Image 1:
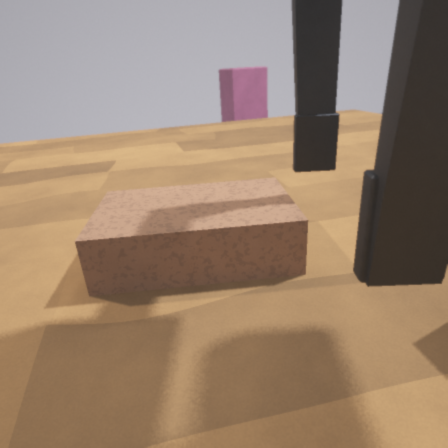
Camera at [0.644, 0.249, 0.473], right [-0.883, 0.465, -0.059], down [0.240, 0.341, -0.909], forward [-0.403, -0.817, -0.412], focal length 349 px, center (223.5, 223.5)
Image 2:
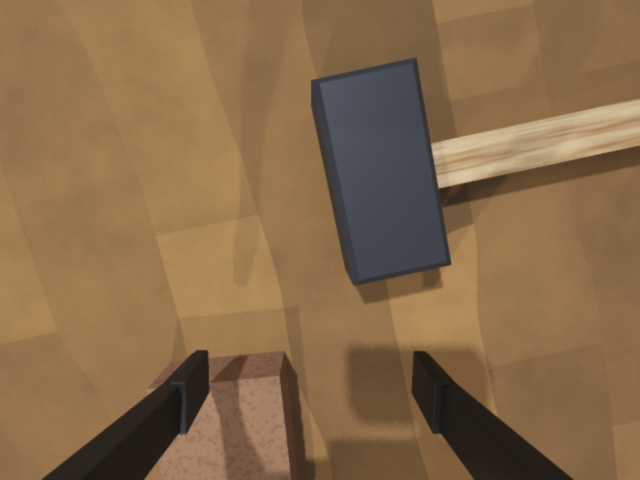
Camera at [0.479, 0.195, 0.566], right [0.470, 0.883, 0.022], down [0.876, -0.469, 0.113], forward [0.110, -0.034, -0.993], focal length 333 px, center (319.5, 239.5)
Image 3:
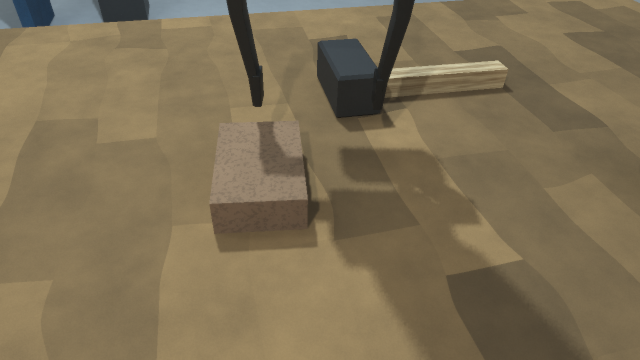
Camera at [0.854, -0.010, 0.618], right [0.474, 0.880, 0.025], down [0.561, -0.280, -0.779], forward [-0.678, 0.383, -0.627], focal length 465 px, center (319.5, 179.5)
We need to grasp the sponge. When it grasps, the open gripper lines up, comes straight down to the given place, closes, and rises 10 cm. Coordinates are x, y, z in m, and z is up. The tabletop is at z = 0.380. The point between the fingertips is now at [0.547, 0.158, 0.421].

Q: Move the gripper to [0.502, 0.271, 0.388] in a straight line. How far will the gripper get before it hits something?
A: About 0.092 m
